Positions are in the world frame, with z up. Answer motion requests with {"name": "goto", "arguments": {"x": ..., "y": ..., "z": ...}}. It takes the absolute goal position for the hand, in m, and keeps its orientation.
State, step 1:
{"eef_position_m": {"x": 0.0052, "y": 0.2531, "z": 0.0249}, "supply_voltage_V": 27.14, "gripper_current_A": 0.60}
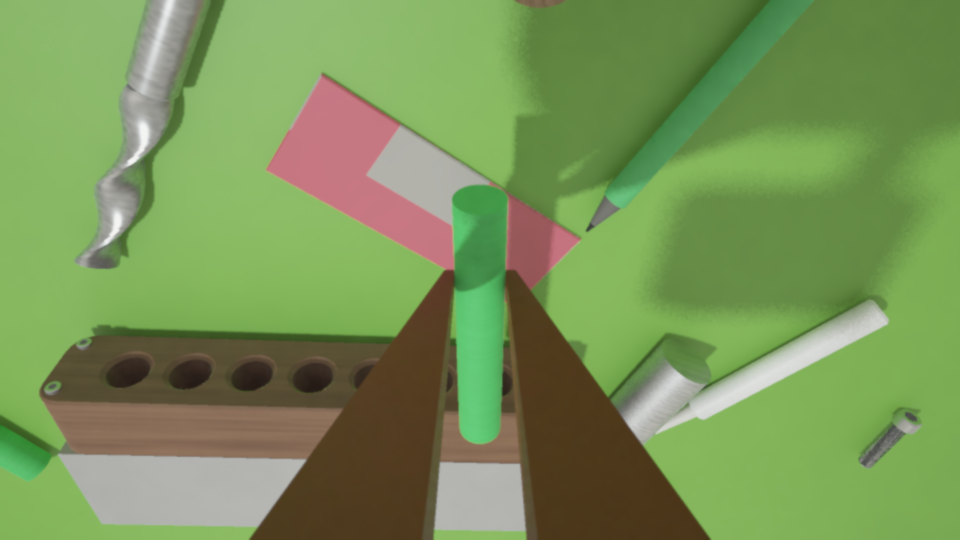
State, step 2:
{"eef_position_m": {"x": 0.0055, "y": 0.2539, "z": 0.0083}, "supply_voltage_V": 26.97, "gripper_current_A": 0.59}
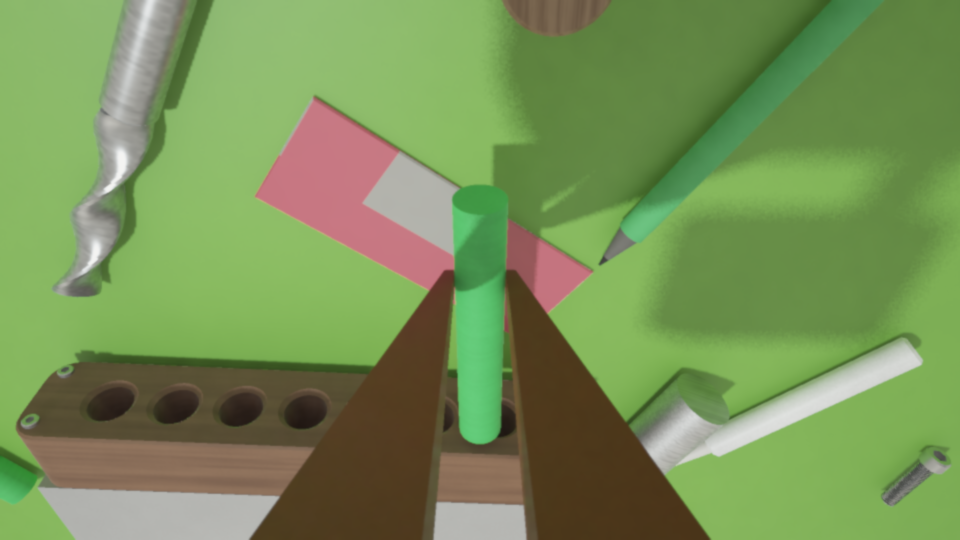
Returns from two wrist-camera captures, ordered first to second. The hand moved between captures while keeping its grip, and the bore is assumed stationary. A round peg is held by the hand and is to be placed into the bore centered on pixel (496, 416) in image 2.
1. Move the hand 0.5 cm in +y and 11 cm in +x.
{"name": "goto", "arguments": {"x": 0.1155, "y": 0.2589, "z": 0.0083}}

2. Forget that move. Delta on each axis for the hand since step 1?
{"x": 0.0003, "y": 0.0008, "z": -0.0166}
